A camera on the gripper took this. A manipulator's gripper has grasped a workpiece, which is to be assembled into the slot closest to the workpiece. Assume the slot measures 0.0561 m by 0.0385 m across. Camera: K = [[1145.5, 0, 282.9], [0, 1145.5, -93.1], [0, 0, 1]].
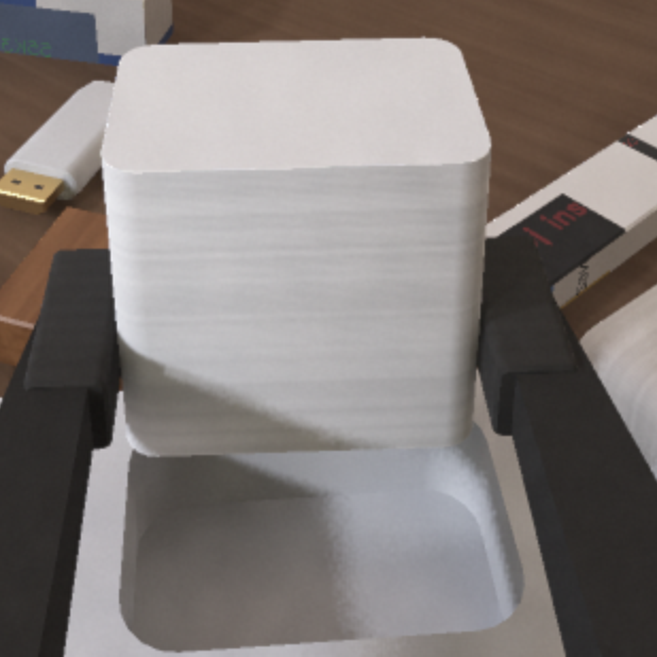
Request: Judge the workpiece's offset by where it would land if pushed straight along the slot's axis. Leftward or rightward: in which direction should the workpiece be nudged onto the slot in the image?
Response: Rightward

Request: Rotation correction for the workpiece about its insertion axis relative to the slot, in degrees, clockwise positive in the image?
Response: -2.1

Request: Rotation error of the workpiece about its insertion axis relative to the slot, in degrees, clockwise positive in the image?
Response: +2.1

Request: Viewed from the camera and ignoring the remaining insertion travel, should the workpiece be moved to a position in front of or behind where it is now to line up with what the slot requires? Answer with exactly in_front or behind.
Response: in_front
